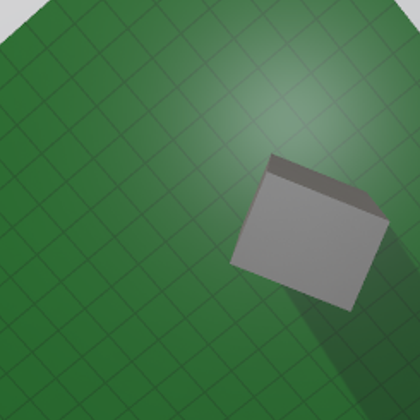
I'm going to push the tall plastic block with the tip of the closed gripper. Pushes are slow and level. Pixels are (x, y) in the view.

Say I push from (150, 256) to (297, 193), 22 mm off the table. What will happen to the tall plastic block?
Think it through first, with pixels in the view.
In the view, it goes mostly right.
The center of mass is at (306, 223). Projected to the push's height, it's at (305, 217).
The push's line passes above the center of mass.
Pushing right, above the center of mass, turns it clockwise.
Answer: It slides, and turns clockwise by about 35° (seen from above).
